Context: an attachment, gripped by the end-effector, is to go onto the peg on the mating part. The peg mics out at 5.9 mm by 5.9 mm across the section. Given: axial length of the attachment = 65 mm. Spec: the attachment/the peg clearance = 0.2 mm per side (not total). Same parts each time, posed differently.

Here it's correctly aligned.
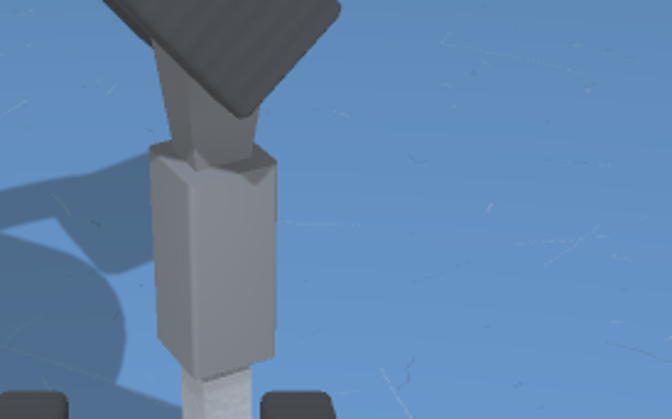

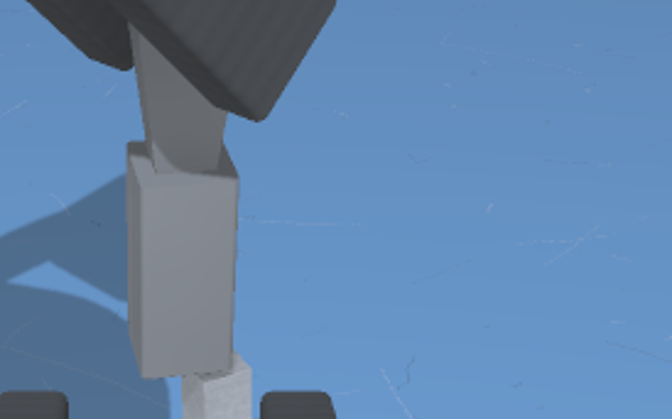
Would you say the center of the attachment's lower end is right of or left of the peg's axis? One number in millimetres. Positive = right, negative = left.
-4.0

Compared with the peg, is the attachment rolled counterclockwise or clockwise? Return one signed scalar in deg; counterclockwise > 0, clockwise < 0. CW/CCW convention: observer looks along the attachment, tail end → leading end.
-15

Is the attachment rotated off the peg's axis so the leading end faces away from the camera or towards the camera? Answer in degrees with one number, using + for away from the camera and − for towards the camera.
+1

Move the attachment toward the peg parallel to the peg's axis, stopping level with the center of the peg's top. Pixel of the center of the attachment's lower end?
(179, 361)

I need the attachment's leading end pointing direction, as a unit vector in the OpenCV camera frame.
[0.00, 0.79, 0.61]

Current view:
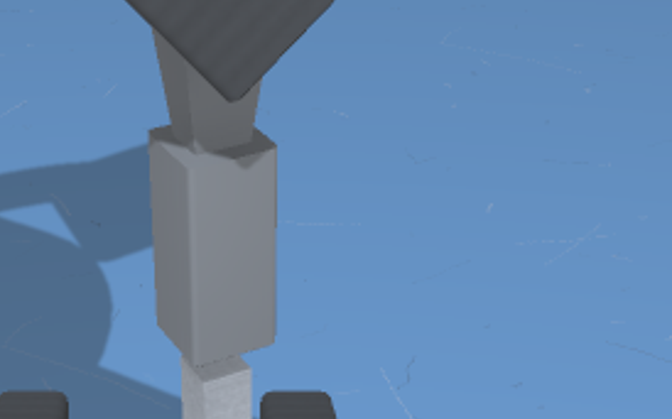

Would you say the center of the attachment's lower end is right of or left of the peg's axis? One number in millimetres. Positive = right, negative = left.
0.0

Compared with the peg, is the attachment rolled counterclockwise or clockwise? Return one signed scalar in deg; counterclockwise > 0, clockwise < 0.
0

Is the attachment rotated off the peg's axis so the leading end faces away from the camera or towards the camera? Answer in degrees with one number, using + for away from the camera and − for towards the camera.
0

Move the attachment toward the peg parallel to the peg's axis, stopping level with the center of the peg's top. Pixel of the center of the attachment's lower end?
(215, 363)

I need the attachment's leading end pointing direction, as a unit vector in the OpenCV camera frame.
[0.04, 0.80, 0.60]

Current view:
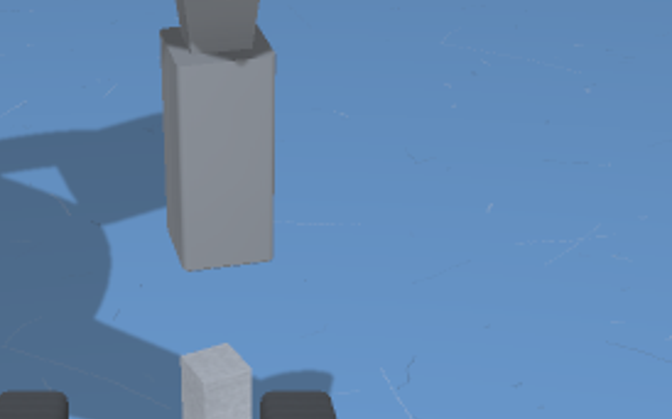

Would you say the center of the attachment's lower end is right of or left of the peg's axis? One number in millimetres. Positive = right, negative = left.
+0.6

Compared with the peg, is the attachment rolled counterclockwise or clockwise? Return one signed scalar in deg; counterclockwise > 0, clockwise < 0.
-15

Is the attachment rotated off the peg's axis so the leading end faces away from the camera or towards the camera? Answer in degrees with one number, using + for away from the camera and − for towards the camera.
0

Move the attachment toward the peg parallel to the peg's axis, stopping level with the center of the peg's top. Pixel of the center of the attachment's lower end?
(220, 330)

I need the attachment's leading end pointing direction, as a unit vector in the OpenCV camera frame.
[0.04, 0.80, 0.59]

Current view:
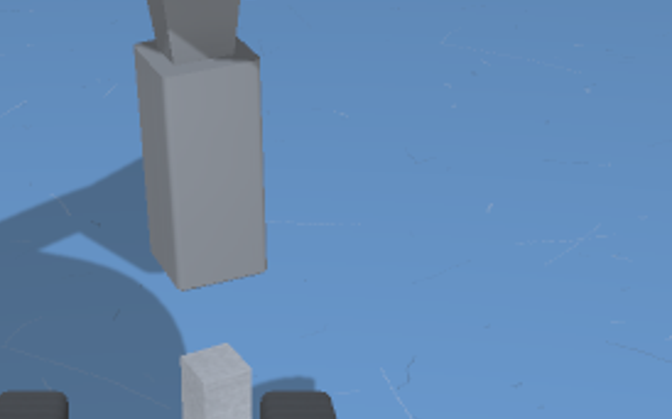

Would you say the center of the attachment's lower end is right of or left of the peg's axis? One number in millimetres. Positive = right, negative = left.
-0.6

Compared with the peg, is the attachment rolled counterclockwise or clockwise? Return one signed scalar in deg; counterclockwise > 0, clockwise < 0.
-7

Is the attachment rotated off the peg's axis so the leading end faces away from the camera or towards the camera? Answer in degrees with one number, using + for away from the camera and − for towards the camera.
-2

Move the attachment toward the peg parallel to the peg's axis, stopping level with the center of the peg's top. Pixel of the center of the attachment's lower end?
(210, 356)

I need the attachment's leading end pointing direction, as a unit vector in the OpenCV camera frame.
[0.07, 0.82, 0.57]

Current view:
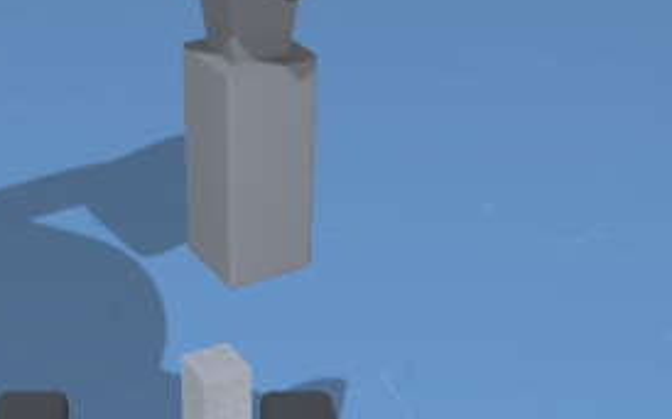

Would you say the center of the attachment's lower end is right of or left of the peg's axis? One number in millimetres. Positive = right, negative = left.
+3.7

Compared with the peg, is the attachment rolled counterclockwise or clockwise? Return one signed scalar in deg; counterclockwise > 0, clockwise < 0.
+2

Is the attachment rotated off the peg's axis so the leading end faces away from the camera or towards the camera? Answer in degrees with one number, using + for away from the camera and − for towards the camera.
0

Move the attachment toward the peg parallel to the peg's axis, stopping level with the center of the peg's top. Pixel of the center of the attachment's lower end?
(248, 350)

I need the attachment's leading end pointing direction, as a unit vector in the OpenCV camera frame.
[0.04, 0.80, 0.59]

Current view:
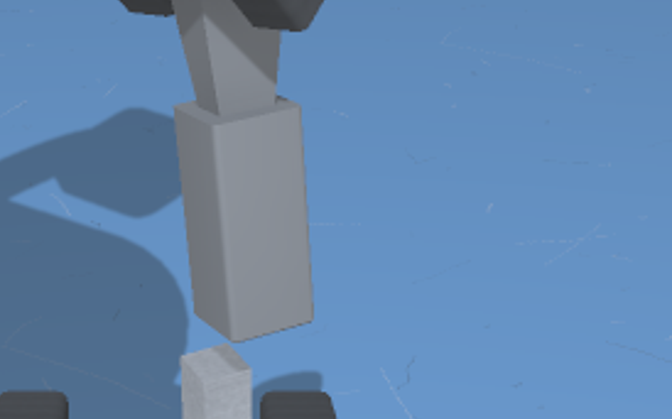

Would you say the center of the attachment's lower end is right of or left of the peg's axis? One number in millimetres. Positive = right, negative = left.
+4.2

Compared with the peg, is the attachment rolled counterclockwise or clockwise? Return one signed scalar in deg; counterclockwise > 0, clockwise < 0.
0

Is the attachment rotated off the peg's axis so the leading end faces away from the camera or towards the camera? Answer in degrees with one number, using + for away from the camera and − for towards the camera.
-10

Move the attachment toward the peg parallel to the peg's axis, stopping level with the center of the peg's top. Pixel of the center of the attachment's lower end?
(253, 364)

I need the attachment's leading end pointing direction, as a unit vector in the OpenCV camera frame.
[0.10, 0.89, 0.45]

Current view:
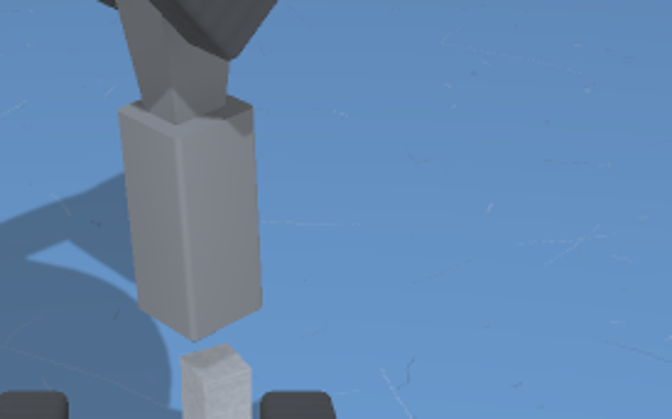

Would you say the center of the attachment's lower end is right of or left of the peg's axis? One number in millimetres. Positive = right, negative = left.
-1.6

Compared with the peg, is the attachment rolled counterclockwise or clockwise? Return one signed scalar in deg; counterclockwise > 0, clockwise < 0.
+13

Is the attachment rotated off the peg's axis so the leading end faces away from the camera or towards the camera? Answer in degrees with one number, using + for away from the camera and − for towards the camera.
0

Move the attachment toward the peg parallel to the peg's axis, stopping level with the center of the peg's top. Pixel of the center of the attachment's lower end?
(201, 360)

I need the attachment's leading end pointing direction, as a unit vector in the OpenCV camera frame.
[0.08, 0.81, 0.59]
